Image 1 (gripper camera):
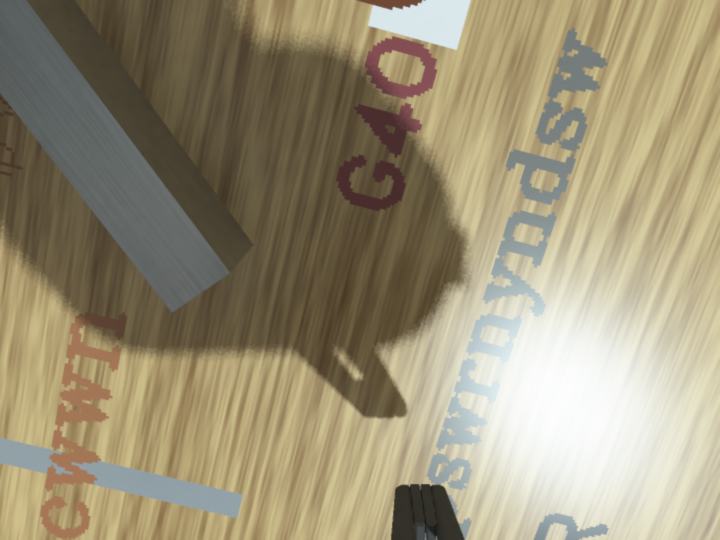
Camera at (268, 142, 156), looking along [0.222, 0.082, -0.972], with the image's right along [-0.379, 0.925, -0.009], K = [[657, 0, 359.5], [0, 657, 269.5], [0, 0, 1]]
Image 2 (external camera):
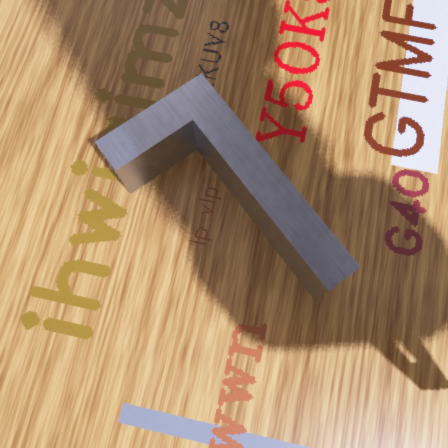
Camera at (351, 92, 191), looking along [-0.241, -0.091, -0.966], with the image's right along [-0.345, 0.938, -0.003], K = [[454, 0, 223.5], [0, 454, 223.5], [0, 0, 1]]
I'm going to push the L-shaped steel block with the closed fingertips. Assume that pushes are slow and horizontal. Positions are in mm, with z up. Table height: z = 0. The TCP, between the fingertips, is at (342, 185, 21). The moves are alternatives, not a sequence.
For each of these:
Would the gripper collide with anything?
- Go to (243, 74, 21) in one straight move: No.
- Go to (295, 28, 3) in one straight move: Yes.
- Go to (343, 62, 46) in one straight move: No.
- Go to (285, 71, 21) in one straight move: Yes.
